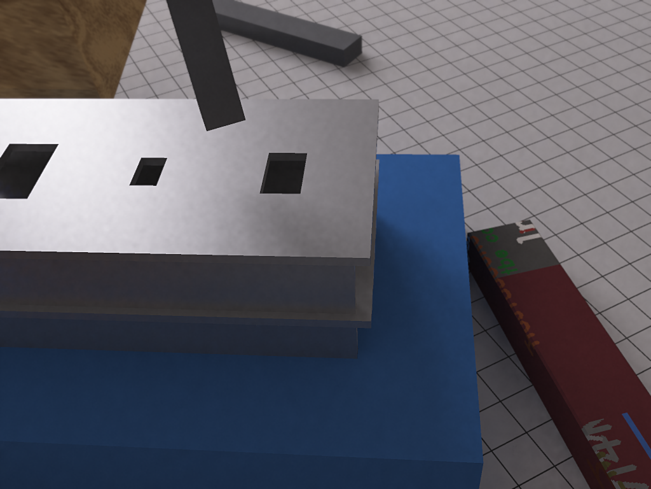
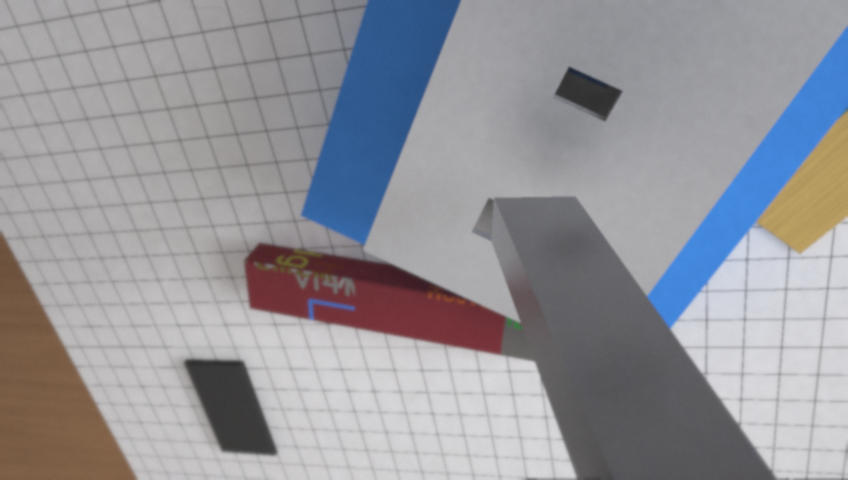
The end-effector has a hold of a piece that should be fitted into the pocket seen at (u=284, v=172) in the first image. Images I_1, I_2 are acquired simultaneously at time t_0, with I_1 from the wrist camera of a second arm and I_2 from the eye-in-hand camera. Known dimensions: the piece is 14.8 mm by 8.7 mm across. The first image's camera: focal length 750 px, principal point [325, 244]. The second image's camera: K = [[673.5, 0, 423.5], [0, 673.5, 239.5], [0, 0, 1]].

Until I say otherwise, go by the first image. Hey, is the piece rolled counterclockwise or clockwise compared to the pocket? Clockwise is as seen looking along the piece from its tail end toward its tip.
Counterclockwise
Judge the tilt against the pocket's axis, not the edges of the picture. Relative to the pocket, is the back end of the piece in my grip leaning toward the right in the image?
No
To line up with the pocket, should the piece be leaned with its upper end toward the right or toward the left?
Its upper end should be leaned toward the right.
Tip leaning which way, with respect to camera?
Toward the camera.
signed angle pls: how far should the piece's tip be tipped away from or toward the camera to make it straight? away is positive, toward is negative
+16.7°
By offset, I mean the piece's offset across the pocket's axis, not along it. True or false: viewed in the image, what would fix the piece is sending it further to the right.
True
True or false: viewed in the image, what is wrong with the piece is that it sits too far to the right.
False
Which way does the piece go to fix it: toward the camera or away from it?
Toward the camera, 3 mm.
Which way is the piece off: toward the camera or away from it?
Away from the camera, 3 mm.
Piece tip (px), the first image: [222, 117]
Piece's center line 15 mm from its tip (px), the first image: [202, 50]
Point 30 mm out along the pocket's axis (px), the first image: [271, 57]
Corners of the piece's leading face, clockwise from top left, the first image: [200, 114], [236, 103], [245, 120], [206, 131]
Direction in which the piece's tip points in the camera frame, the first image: [0.22, 0.87, 0.45]
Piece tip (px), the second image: [532, 219]
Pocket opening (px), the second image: [513, 230]
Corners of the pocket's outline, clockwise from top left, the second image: [488, 197], [556, 228], [536, 262], [471, 232]
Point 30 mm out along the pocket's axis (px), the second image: [491, 314]
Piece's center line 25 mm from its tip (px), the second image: [568, 287]
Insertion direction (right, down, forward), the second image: [0.23, -0.50, 0.83]
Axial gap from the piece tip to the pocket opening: 15 mm
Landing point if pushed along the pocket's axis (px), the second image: [540, 183]
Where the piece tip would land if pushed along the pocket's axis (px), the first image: [231, 171]
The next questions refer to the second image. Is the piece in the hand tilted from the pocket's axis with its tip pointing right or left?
Left
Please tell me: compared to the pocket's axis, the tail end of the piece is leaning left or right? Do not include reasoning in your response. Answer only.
Right
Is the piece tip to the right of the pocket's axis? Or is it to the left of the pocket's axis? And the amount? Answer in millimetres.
Right, 3 mm
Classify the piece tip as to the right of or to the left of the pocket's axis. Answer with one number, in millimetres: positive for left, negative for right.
-3
